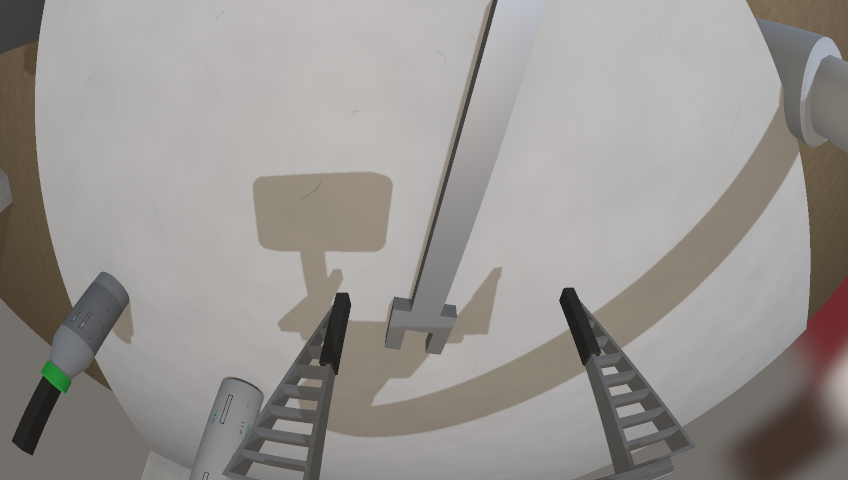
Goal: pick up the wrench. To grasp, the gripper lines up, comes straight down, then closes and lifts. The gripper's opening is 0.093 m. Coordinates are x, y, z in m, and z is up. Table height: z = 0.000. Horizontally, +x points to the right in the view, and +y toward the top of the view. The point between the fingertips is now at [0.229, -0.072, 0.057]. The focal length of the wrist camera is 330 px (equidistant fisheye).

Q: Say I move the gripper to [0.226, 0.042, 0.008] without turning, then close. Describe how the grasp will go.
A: It swings in the fingers, since they grip too far from its center of mass.

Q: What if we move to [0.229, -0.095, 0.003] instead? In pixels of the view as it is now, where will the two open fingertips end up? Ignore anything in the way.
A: [370, 258] and [524, 256]

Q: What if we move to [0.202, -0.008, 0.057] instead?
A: [253, 163] and [531, 154]

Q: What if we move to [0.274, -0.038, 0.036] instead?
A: [457, 203] and [645, 206]
